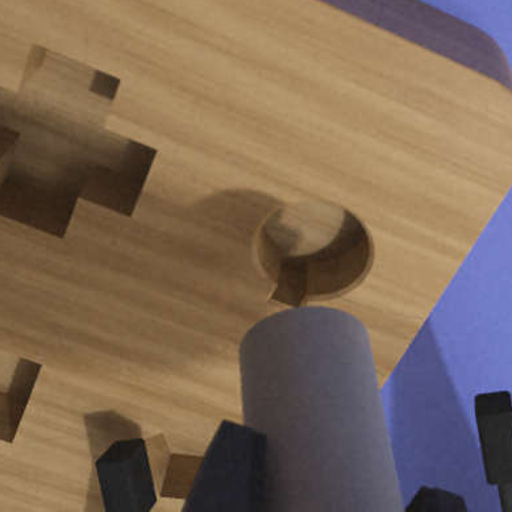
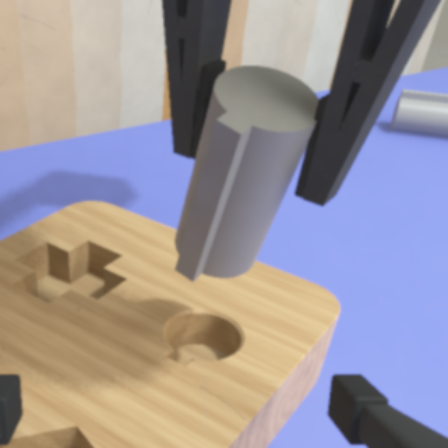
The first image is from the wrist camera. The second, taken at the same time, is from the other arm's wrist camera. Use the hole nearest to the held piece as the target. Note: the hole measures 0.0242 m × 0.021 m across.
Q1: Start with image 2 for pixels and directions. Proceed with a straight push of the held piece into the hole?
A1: No. Tilt the held piece's tail end 9 deg left and 15 deg to the far side, pivoting on its tip. Then guide it straight in.
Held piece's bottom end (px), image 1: (304, 348)
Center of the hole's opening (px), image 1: (313, 251)
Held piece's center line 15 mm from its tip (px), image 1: (315, 433)
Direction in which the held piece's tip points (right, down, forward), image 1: [-0.14, -0.67, 0.73]
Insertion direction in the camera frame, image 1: [0.02, -0.48, 0.88]
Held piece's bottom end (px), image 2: (215, 246)
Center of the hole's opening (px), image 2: (203, 333)
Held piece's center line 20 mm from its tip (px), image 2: (238, 181)
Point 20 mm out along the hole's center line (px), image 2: (212, 272)
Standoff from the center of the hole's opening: 27 mm
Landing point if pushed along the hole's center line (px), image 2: (204, 333)
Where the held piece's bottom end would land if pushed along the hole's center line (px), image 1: (313, 251)
